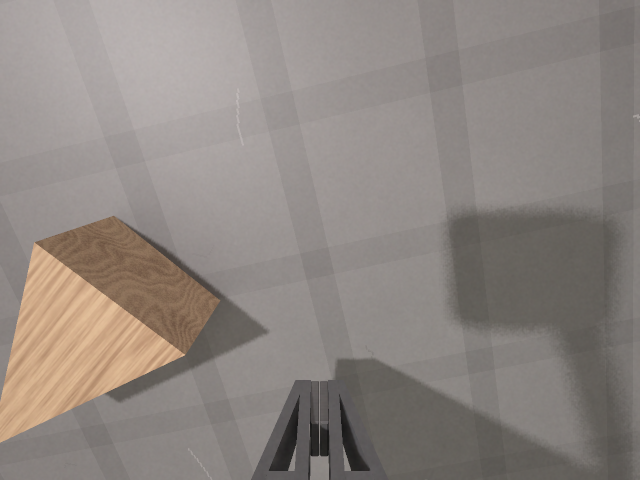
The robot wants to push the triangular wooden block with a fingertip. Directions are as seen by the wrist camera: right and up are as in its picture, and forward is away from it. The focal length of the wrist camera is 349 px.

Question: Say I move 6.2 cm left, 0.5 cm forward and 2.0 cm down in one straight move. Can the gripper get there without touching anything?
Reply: Yes
